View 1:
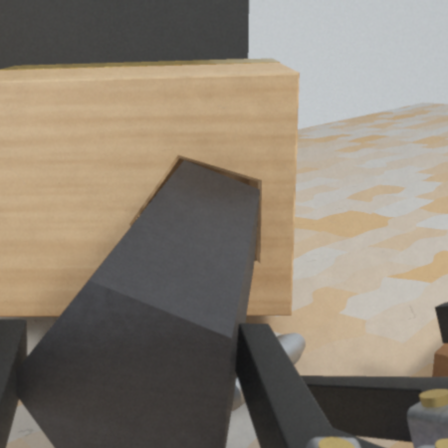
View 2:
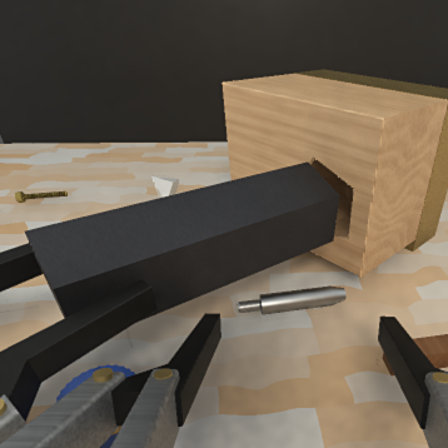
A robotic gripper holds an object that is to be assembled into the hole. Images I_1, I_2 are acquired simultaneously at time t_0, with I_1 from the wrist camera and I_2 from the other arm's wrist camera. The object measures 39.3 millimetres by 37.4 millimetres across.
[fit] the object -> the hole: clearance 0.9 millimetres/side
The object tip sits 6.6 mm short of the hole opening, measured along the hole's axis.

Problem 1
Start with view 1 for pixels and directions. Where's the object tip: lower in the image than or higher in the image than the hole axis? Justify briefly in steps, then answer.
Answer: Tip at (202, 224), hole at (201, 223)
Gap along the axis ≈ 6.6 mm
Pushed straight in, it lands at (201, 219)
Its miss has a component of 3.9 px toward the top of the picture
Scale that way ≈ 3.08 px/mm
Offset = 3.9 / 3.08 = 1.3 mm
So: Higher

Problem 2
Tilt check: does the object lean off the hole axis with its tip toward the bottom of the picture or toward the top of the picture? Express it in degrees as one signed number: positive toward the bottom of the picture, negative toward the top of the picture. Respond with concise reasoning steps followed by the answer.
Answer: Tip at (202, 224)
50 mm back along its center line: (179, 274)
If it were straight, that would be at (204, 276)
The difference has a component of 1.0 px toward the top of the picture
At about 3.87 px/mm, that's 1.0 / 3.87 = 0.3 mm
Its tail end leans asin(0.3 / 50) = 0° that way
So: 0

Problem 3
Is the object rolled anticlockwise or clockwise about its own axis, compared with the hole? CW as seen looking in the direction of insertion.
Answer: Clockwise

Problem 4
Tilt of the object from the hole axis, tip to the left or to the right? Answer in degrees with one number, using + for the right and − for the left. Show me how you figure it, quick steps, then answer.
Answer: Tip at (202, 224)
50 mm back along its center line: (179, 274)
If it were straight, that would be at (204, 276)
The difference has a component of 24.5 px to the left
At about 4.09 px/mm, that's 24.5 / 4.09 = 6.0 mm
Its tail end leans asin(6.0 / 50) = 7° that way, so its tip points to the right
So: 7
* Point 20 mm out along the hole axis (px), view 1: (202, 240)
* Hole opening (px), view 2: (321, 203)
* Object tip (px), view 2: (313, 205)
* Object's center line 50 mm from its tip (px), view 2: (224, 234)
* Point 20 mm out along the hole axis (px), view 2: (294, 215)
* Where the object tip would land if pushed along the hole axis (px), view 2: (321, 201)

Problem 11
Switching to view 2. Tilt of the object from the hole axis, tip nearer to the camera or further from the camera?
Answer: Nearer

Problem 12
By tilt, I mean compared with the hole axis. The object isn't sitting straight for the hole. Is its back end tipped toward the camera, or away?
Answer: Away
